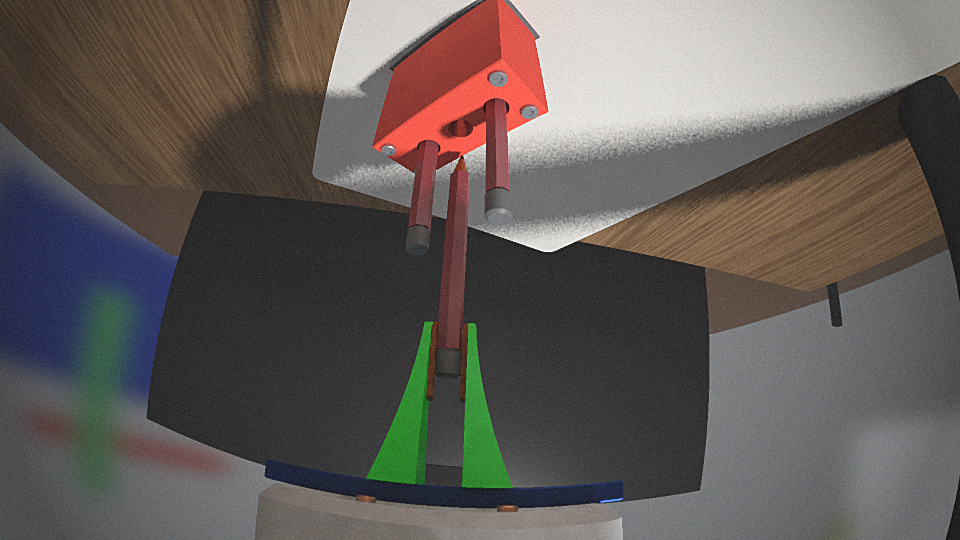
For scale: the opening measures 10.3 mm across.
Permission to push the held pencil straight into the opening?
No. Shift the held pencil 1 mm left and 14 mm to the near side. Then guide it straight in.
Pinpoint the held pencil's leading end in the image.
(462, 155)
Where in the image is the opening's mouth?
(460, 128)
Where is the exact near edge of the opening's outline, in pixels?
(460, 119)
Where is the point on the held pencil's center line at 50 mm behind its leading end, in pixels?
(454, 259)
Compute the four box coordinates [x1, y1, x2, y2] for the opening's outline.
[447, 119, 472, 137]
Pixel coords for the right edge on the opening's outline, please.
(472, 129)
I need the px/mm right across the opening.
2.5
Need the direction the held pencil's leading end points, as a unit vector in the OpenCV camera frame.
[0.04, -0.92, 0.40]
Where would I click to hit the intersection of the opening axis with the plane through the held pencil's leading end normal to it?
(460, 133)
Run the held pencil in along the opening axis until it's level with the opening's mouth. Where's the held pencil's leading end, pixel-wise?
(462, 150)
